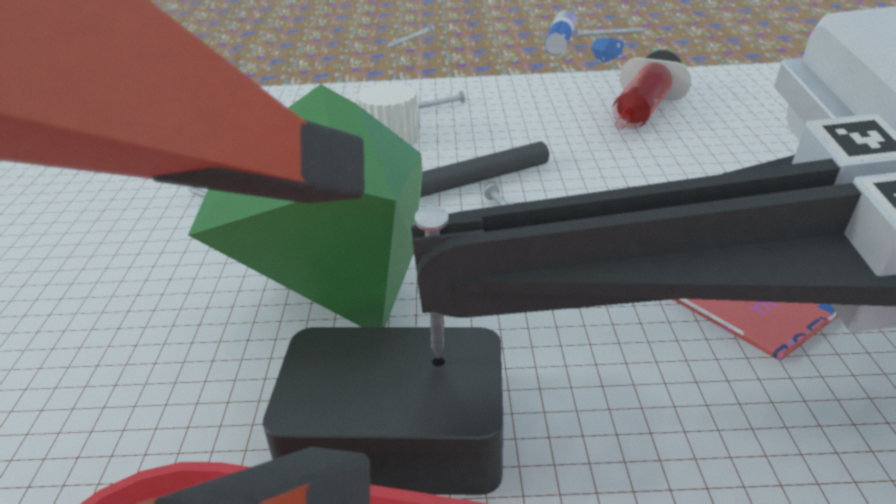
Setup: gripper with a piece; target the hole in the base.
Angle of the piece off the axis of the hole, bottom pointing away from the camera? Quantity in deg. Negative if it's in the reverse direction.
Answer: 9
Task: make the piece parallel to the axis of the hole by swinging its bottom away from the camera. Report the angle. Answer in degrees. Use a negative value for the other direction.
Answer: -9
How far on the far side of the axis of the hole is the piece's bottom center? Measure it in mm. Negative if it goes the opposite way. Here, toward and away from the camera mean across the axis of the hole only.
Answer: 0
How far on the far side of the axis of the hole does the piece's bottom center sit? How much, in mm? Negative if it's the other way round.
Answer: 0
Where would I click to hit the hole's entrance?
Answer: (438, 361)
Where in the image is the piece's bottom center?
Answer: (438, 357)
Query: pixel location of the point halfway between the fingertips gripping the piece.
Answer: (416, 271)
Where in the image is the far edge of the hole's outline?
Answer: (438, 357)
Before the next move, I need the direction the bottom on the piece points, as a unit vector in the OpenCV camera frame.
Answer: [0.03, 0.72, 0.69]
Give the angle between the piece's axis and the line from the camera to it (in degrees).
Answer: 38
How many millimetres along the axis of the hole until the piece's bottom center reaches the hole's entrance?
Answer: 1 mm
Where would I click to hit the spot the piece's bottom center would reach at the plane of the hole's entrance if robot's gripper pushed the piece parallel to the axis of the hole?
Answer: (438, 361)
